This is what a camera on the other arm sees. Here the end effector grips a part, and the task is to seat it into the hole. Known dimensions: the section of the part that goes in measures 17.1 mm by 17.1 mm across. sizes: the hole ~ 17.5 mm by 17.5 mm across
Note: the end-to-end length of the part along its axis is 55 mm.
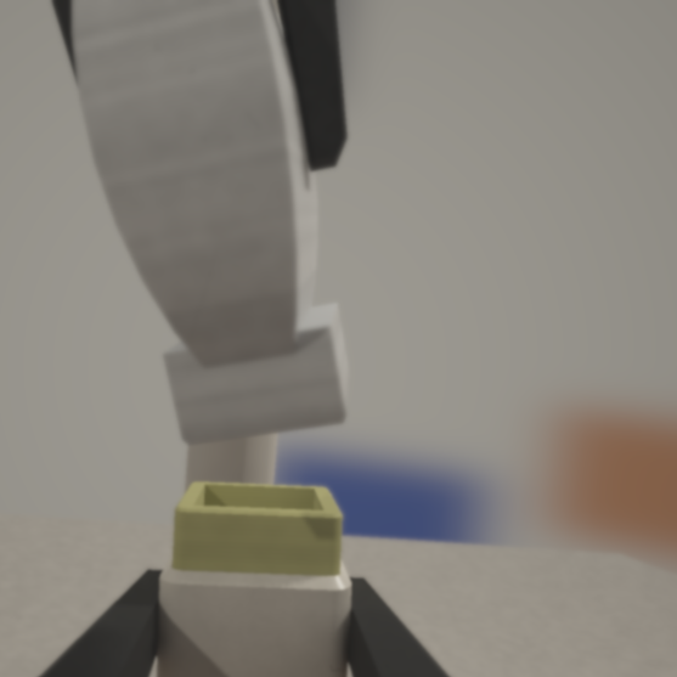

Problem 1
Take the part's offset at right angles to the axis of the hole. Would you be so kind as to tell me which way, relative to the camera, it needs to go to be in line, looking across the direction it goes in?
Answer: Away from the camera

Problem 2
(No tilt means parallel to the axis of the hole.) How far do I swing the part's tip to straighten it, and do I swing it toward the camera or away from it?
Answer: 12.1°, toward the camera

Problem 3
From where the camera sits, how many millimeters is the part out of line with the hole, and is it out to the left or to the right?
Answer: 1.6 mm, to the right

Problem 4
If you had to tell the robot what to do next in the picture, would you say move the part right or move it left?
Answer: I'd say move it left.

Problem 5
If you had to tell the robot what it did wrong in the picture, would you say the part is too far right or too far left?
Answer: I'd say it's too far right.

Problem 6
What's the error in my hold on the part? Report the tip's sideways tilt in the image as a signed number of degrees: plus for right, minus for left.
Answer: 13.1°
